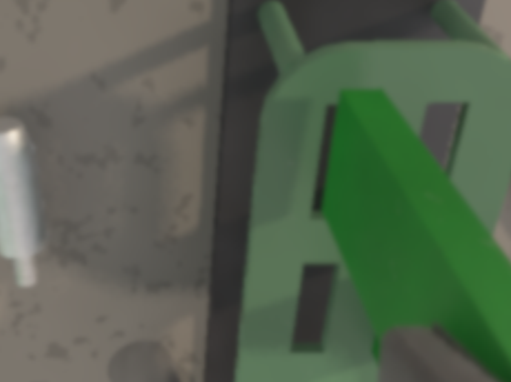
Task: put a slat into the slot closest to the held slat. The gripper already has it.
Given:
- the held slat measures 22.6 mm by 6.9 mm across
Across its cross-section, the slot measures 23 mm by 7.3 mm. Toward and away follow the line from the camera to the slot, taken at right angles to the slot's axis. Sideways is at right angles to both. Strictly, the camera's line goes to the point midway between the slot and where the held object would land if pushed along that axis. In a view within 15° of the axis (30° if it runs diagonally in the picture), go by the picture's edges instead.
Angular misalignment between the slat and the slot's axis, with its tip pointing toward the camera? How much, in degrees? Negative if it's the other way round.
-1
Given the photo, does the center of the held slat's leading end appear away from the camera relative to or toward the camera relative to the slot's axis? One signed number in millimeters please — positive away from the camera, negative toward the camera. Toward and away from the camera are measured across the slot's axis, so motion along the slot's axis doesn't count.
-4
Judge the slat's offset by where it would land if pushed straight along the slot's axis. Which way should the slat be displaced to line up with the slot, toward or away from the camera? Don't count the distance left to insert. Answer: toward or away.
away
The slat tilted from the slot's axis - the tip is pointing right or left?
Left
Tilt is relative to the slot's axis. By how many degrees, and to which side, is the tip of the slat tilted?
2° to the left
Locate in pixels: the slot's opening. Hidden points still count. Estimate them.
[337, 164]
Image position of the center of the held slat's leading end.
[350, 152]
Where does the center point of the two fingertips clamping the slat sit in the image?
[465, 357]
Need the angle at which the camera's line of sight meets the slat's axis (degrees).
30
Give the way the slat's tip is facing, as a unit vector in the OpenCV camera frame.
[-0.01, -0.58, 0.81]
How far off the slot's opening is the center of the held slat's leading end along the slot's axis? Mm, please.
5 mm
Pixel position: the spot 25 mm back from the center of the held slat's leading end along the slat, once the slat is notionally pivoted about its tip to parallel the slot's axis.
[387, 231]
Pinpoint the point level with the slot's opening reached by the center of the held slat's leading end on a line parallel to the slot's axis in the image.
[343, 138]
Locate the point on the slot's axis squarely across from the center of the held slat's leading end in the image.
[344, 179]
